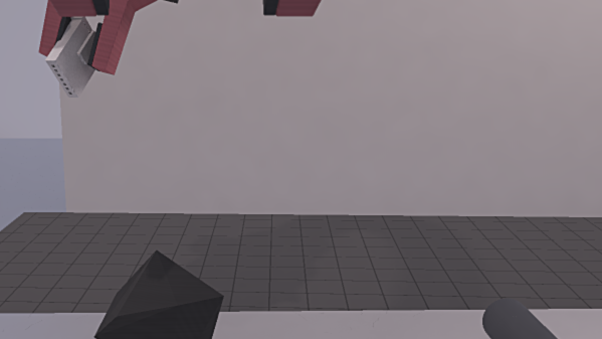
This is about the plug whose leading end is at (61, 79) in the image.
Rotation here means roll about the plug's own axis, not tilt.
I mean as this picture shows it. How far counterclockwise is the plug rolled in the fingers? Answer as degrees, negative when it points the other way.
26
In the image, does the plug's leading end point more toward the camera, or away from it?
toward
